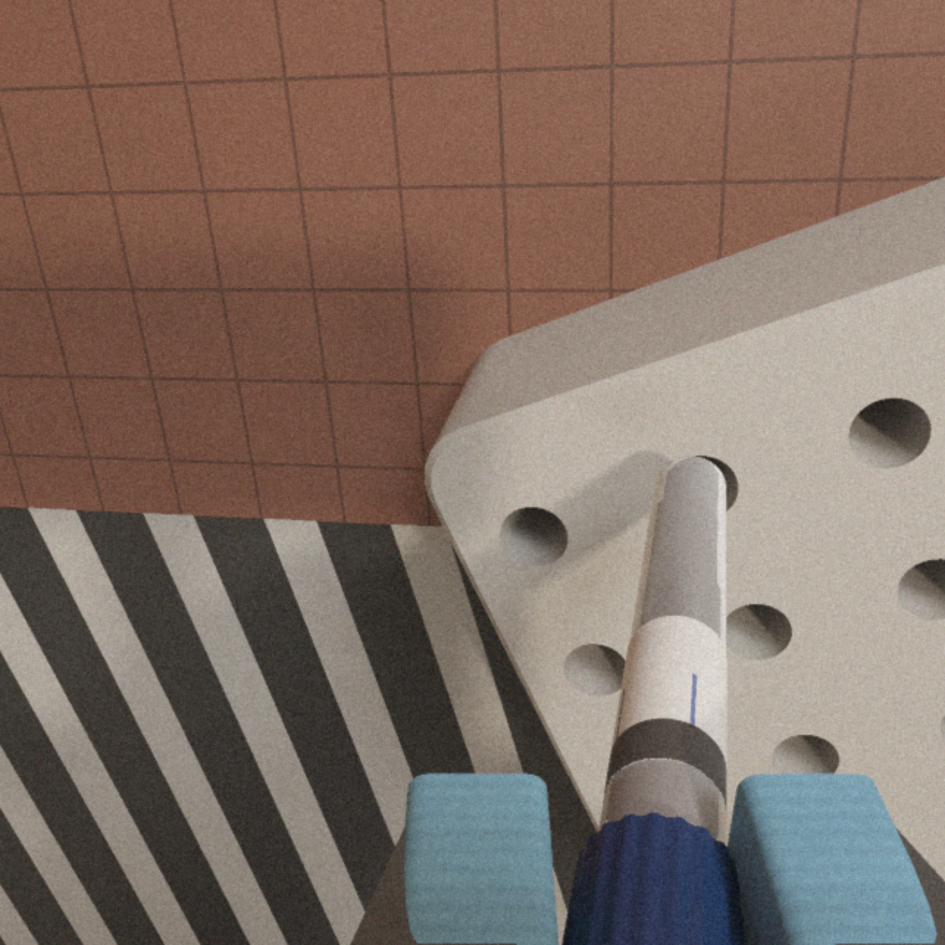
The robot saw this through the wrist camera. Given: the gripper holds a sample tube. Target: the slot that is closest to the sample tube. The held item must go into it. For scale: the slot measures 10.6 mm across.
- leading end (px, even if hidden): (690, 485)
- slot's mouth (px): (700, 488)
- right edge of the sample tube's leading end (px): (722, 486)
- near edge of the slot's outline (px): (701, 455)
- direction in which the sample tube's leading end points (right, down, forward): [0.21, -0.39, 0.90]
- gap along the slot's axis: 13.7 mm
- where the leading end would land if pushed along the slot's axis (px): (691, 440)
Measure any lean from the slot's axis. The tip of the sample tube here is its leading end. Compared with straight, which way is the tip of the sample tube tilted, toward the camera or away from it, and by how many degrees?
Away from the camera, 5°
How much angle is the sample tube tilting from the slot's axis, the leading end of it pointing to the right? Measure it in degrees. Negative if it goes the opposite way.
1
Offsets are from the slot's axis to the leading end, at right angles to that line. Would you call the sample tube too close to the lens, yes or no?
Yes
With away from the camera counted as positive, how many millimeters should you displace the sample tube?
7.6 mm
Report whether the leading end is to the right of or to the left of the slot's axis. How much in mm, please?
left, 1.4 mm
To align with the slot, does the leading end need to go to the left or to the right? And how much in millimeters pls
right, 1.4 mm
